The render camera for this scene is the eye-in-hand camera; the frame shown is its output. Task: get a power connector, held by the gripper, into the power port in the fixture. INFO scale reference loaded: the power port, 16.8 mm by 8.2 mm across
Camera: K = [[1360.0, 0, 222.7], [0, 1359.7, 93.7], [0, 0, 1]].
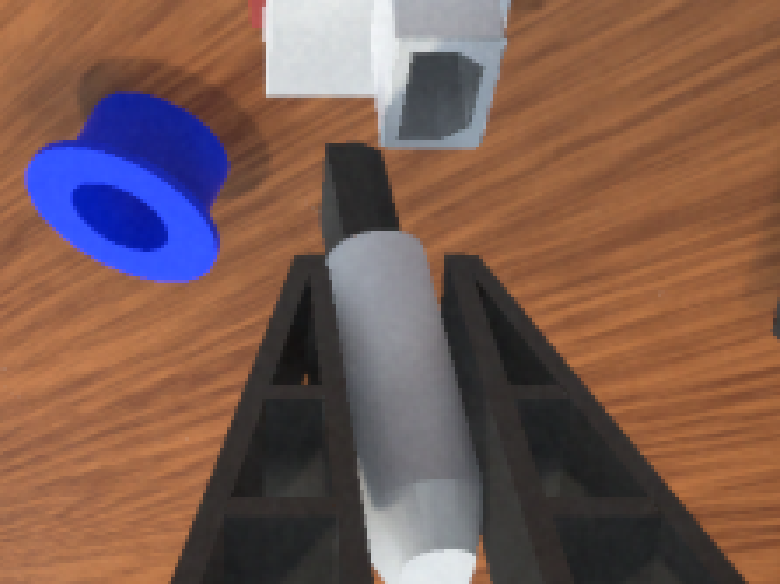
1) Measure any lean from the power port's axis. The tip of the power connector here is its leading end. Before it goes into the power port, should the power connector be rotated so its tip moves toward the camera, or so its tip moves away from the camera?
It should be rotated so its tip moves toward the camera.
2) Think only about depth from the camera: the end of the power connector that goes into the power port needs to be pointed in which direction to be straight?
Toward the camera
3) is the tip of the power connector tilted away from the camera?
yes
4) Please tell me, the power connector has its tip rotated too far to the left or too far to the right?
Too far to the left.
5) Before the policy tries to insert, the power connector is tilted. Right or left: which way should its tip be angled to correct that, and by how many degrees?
Right, 6 degrees
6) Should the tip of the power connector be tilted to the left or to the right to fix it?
The tip should be tilted to the right.
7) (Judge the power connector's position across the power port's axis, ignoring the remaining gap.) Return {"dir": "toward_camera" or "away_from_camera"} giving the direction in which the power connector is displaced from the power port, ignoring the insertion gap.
{"dir": "away_from_camera"}
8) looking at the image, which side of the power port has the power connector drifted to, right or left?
left
